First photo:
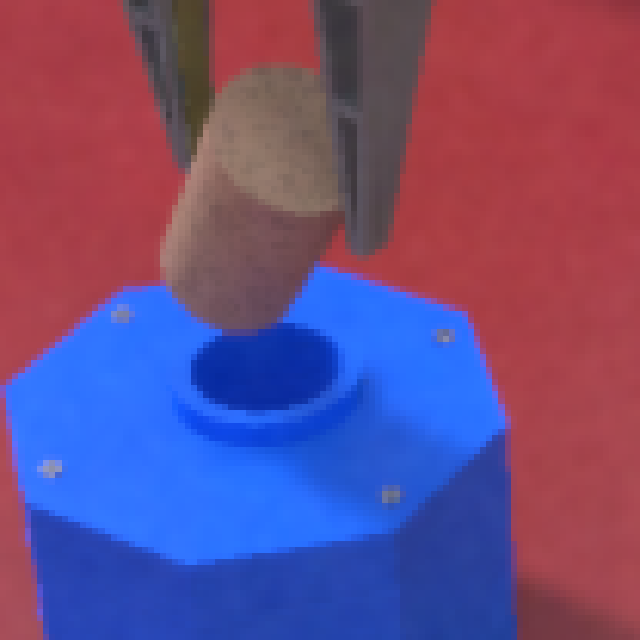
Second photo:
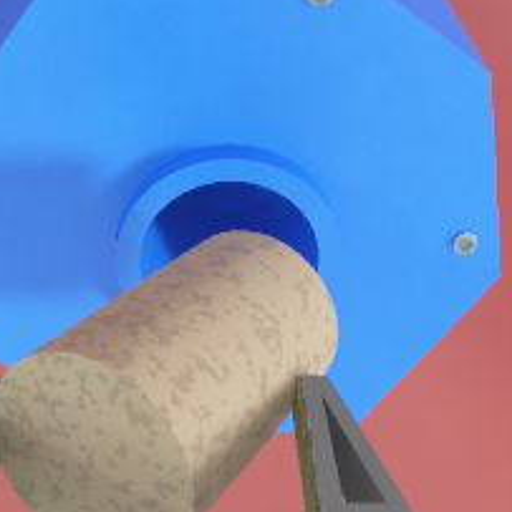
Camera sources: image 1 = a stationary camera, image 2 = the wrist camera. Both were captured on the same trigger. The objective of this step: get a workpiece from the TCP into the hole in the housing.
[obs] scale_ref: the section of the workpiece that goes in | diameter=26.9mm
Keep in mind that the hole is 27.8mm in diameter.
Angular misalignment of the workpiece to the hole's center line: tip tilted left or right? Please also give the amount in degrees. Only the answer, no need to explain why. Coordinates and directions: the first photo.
left, 18°
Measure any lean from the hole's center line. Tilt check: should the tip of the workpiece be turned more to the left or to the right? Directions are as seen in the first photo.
right
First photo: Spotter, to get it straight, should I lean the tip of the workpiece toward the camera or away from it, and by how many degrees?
Toward the camera, 27°
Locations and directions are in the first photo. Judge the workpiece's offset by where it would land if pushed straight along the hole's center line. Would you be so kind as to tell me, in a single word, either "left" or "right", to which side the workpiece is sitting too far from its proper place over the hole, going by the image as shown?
left
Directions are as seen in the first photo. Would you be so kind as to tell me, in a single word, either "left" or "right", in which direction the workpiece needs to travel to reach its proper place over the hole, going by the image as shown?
right
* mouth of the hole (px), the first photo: (265, 366)
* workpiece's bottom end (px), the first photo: (230, 270)
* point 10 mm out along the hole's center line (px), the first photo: (261, 319)
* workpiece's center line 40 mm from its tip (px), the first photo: (291, 142)
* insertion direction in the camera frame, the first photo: [0.06, 0.74, 0.67]
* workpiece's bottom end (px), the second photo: (256, 314)
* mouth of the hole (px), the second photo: (229, 261)
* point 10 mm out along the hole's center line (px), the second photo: (232, 295)
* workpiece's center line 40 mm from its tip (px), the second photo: (94, 456)
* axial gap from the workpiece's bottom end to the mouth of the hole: 21.1 mm
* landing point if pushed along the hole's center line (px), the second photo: (247, 240)
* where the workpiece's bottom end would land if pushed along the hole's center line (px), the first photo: (241, 370)
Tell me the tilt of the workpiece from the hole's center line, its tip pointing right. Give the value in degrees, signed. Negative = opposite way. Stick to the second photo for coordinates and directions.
31
